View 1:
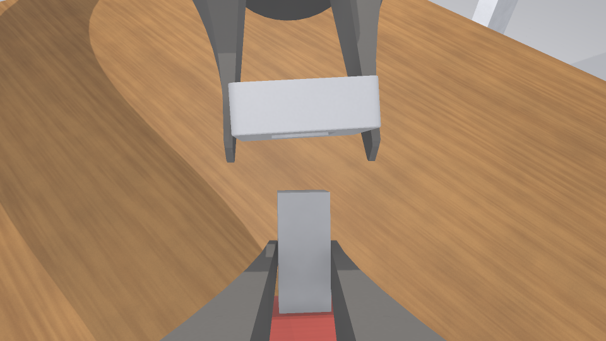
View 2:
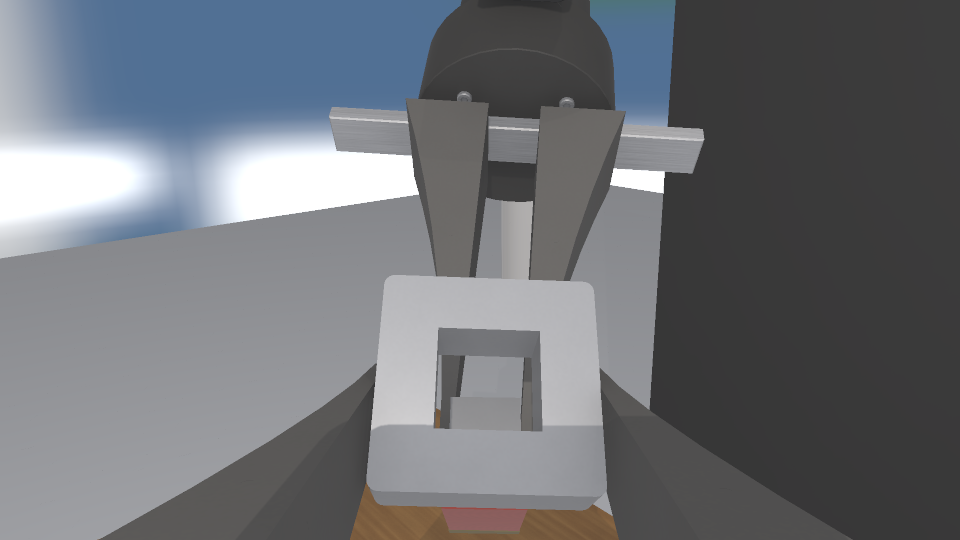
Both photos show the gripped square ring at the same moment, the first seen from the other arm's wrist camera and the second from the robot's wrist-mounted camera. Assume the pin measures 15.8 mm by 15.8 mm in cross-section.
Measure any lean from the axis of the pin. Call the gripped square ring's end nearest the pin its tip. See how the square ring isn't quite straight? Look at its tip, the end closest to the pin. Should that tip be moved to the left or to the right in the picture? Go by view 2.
Right
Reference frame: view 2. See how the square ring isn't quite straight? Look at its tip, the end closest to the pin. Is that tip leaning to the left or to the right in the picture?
Left
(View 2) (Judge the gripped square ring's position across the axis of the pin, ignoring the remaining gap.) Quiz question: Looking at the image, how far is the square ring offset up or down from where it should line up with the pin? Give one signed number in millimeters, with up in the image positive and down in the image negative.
+1.8 mm
